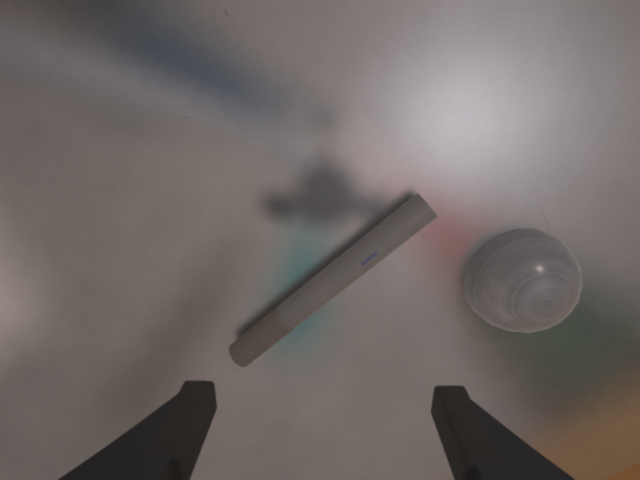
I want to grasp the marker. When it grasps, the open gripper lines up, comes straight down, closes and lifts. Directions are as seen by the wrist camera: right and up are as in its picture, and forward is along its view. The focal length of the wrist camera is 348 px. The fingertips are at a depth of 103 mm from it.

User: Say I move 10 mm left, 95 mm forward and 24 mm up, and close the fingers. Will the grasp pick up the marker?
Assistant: Yes

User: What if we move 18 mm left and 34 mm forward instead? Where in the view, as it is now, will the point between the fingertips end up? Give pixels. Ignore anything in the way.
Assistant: (277, 358)

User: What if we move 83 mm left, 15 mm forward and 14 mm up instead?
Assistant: (78, 337)

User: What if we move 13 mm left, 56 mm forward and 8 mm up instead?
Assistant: (294, 324)
